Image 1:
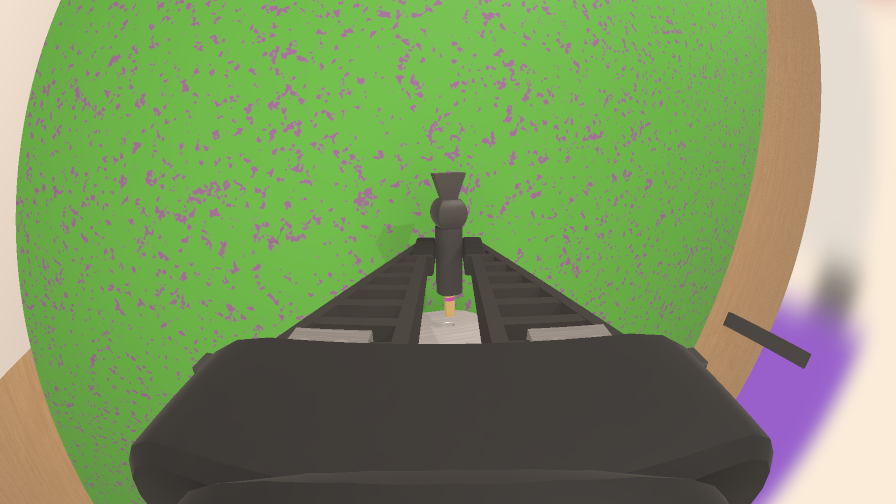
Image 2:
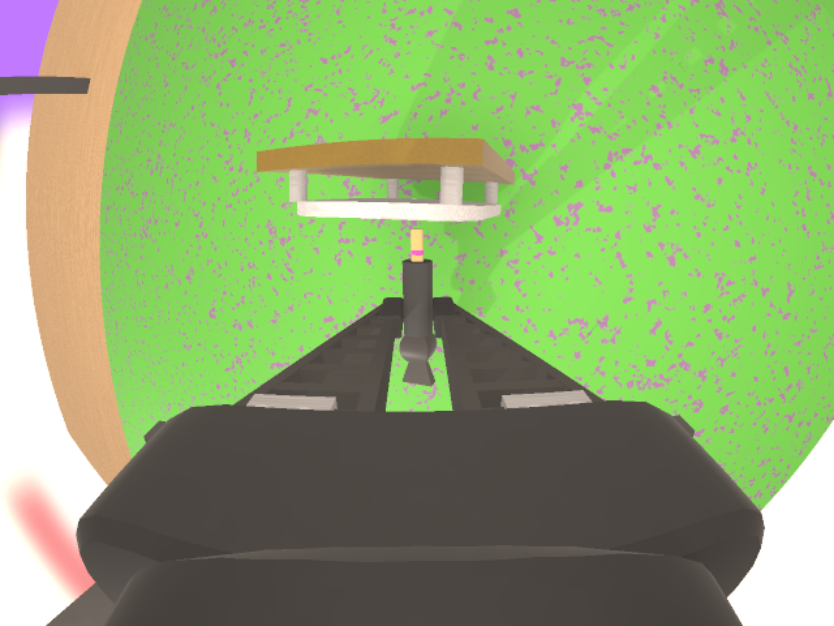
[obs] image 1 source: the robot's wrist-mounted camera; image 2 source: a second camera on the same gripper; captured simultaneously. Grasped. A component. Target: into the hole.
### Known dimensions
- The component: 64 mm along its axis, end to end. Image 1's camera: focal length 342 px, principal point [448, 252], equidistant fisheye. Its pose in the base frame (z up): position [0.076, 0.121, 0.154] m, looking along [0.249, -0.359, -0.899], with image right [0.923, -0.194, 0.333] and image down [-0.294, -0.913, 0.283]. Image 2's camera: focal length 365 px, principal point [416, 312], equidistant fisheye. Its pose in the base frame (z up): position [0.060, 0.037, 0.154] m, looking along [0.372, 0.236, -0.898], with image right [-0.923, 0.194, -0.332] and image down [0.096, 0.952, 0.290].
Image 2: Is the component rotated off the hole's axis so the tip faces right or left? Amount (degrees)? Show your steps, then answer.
Tip at [416, 229]
50 mm back along its center line: [418, 351]
If it were straight, that would be at [412, 350]
The difference has a component of 5.8 px right
At about 2.4 px/mm, that's 5.8 / 2.4 = 2.4 mm
Its tail end leans asin(2.4 / 50) = 3° that way, so its tip points left
Answer: left, 3°

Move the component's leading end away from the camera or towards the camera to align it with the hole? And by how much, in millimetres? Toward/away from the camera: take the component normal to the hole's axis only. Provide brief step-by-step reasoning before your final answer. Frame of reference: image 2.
Image 2: tip at [416, 229], hole at [417, 209]
Image 1: tip at [449, 315], hole at [449, 324]
Let g be the gap along the axis, d the offset away from image 2's camera, and s the offset to the right in image 2
s ≈ 0.0 mm
In image 2 it looks 7.7 mm out along the axis: 1.0 g - 0.04 d = 7.7
In image 1 it looks 4.2 mm out along the axis: 0.88 g + 0.48 d - 0.01 s = 4.2
Solving: g = 7.5 mm, d = -5.0 mm
Answer: away, 5.0 mm

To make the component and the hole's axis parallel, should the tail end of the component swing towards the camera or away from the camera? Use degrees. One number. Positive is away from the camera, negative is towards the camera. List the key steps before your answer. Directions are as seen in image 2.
Tip at [416, 229]
50 mm back along its center line: [418, 351]
If it were straight, that would be at [412, 350]
The difference has a component of 0.8 px towards the camera
At about 1.0 px/mm, that's 0.8 / 1.0 = 0.8 mm
Its tail end leans asin(0.8 / 50) = 1° that way, so its tip points away from the camera
Answer: 1
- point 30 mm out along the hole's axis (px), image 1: [451, 265]
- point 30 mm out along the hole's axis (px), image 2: [415, 283]
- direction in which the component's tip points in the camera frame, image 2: [-0.01, -0.95, -0.30]
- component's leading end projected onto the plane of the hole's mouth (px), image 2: [417, 209]
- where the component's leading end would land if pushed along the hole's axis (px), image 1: [449, 329]
